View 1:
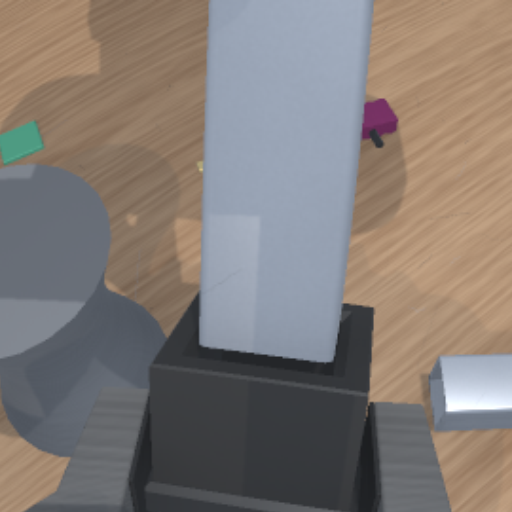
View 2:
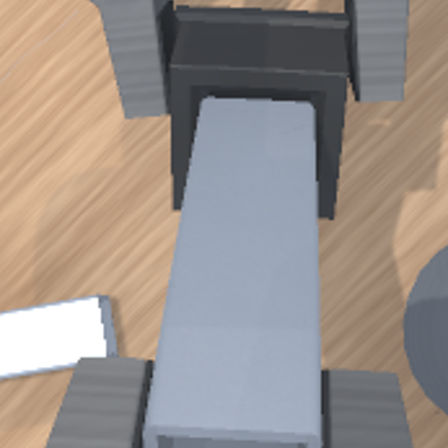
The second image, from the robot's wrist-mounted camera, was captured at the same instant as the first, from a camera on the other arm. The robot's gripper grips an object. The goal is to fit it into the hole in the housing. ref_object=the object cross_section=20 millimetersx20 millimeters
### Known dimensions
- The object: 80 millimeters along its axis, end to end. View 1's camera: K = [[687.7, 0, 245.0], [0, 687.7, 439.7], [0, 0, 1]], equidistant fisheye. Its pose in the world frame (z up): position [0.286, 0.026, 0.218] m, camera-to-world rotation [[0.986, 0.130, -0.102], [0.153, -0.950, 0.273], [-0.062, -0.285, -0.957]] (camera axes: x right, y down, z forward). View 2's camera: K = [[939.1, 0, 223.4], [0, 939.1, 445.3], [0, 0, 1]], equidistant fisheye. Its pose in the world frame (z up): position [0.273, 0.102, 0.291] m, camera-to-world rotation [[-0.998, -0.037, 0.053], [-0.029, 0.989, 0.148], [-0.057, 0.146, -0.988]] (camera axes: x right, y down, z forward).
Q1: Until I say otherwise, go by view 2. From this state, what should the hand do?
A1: It's lined up and straight, so push it straight in.
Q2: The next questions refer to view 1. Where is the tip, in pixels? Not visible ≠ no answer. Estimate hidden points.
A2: (274, 326)
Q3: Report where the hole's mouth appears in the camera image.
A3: (274, 331)
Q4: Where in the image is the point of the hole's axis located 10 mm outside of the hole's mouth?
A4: (278, 272)
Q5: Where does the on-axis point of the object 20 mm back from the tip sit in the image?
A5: (283, 203)
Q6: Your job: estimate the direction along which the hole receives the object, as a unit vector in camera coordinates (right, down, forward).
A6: [-0.05, 0.82, 0.57]
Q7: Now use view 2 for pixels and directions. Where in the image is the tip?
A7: (255, 148)
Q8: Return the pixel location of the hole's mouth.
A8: (256, 145)
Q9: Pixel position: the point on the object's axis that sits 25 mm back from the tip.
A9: (250, 223)
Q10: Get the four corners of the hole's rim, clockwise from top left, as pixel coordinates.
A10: (199, 93), (316, 99), (308, 195), (199, 190)
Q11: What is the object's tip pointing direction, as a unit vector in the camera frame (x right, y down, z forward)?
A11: [0.06, -0.74, 0.67]
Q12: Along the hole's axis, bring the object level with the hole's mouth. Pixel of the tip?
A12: (256, 145)
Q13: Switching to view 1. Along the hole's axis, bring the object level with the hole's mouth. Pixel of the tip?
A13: (274, 331)
